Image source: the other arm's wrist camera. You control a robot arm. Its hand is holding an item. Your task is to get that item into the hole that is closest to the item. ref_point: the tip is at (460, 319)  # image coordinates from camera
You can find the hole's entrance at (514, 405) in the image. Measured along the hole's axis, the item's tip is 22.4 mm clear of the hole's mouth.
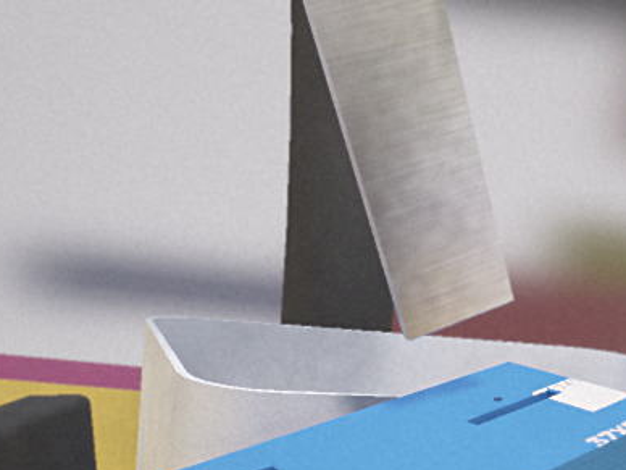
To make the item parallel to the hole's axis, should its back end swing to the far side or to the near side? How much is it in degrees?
5 deg to the far side
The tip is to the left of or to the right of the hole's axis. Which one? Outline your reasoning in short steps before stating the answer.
Tip at (460, 319), hole at (514, 405)
Gap along the axis ≈ 22.4 mm
Pushed straight in, it lands at (466, 415)
Its miss has a component of 48.3 px left
Scale that way ≈ 4.37 px/mm
Offset = 48.3 / 4.37 = 11.1 mm
So: Left
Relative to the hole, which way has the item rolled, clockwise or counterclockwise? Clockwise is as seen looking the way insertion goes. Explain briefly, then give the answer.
Across its tip, its midline runs from (407, 340) to (510, 299)
Matched to the hole, that would run from (414, 342) to (501, 297)
So it's rolled about 16° clockwise
So: Clockwise
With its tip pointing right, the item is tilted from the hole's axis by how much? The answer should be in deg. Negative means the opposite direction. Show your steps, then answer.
Tip at (460, 319)
50 mm back along its center line: (395, 76)
If it were straight, that would be at (443, 68)
The difference has a component of 46.7 px left
At about 5.2 px/mm, that's 46.7 / 5.2 = 9.0 mm
Its back end leans asin(9.0 / 50) = 10° that way, so its tip points right
So: 10
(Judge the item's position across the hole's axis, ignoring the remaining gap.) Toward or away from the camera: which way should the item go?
Away from the camera
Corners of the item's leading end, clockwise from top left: (404, 338), (507, 298), (513, 300), (409, 341)
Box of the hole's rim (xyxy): [464, 388, 560, 424]
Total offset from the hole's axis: 12.2 mm
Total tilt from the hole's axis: 11 deg
